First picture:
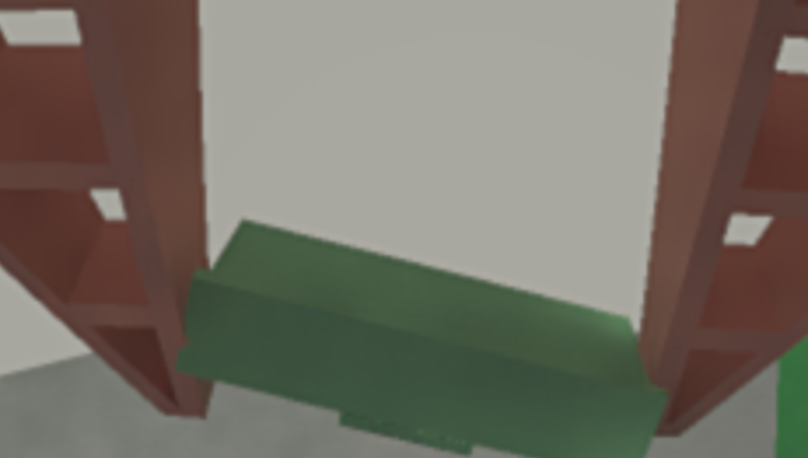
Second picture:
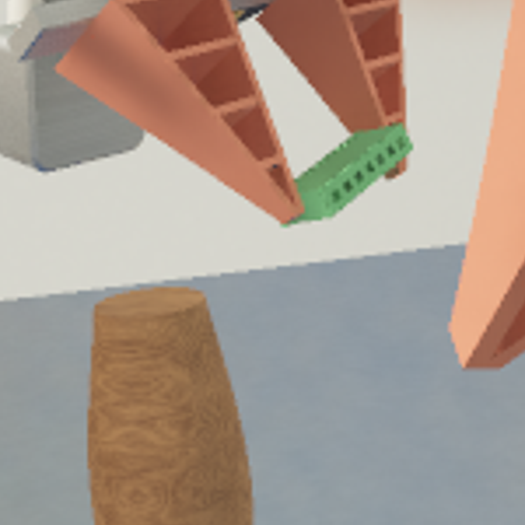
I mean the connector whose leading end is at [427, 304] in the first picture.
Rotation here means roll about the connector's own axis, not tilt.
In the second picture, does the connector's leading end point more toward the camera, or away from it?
Toward
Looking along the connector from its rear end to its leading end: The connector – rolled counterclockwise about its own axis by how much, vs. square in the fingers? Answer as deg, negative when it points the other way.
-13
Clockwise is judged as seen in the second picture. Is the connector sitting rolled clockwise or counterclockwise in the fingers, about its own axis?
Counterclockwise
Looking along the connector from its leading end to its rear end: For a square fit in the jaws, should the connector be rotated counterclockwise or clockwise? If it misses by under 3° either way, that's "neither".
Clockwise
